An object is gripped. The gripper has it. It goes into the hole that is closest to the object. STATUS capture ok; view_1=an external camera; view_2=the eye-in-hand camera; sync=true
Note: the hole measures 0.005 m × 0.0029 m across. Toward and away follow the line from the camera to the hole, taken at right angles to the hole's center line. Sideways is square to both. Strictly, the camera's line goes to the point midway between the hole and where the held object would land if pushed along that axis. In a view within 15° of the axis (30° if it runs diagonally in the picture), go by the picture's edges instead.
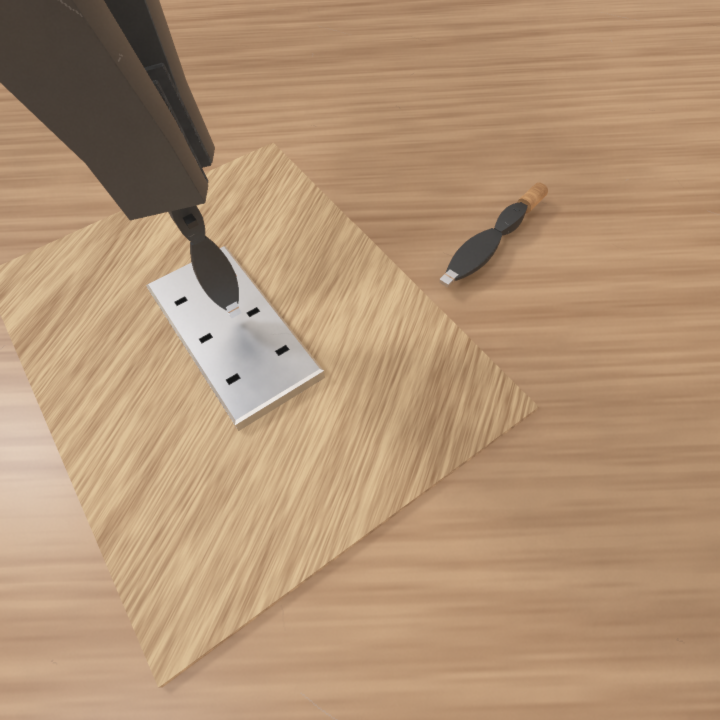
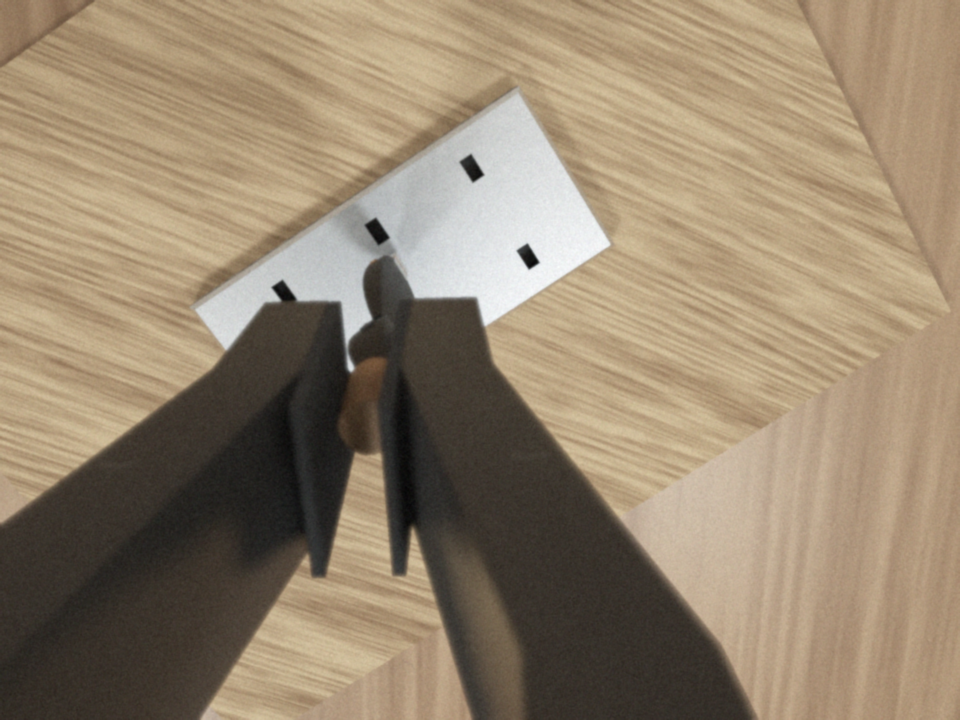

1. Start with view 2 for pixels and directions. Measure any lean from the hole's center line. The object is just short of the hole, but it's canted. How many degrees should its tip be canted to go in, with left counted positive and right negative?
+3°
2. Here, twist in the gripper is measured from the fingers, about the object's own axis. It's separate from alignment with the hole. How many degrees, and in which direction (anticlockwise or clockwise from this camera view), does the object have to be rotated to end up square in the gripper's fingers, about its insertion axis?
29°, clockwise
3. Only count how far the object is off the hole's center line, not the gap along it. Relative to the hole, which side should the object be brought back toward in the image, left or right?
Left
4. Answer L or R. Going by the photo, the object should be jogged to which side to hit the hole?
L
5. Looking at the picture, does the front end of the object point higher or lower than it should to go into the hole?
higher
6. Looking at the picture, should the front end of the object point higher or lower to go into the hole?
lower
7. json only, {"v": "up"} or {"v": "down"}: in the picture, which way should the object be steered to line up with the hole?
{"v": "up"}
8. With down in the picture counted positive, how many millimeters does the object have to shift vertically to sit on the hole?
-5.7 mm
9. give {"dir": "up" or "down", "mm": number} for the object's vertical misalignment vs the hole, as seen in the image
{"dir": "down", "mm": 5.7}
